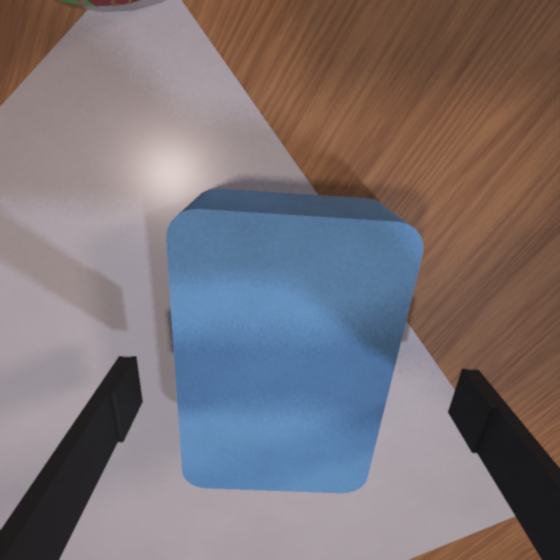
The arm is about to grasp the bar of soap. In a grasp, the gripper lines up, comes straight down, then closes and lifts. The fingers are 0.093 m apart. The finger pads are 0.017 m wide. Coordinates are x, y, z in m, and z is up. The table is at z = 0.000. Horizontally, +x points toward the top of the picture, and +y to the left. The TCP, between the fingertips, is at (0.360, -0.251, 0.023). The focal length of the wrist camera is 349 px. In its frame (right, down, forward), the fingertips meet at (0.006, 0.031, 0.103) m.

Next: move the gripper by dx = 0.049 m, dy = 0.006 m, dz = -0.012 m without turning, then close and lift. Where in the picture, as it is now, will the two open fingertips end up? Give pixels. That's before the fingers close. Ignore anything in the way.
(106, 202) and (449, 219)

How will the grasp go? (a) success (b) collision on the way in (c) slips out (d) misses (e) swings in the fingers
a
